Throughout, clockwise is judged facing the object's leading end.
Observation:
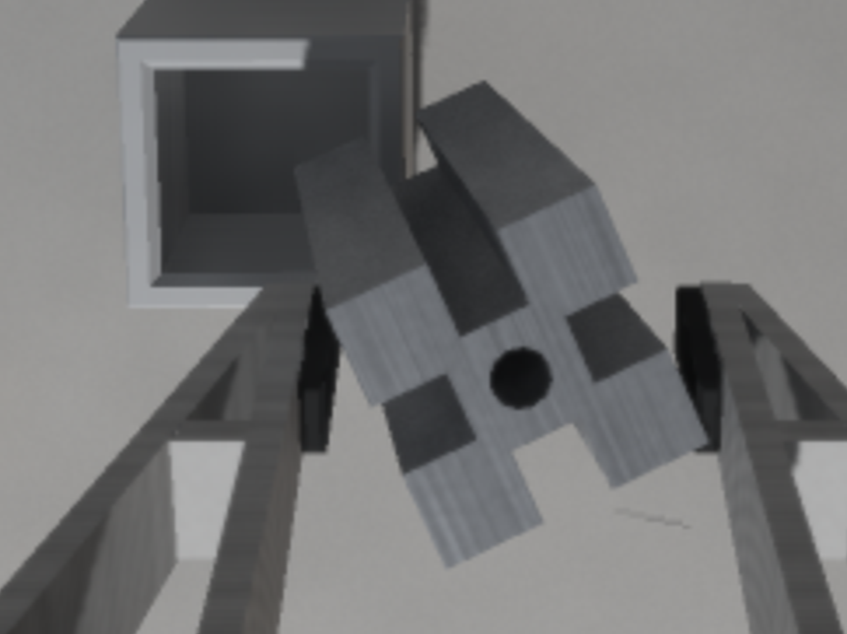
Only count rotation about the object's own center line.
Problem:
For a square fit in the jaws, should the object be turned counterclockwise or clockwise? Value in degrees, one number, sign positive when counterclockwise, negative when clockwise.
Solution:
23.7
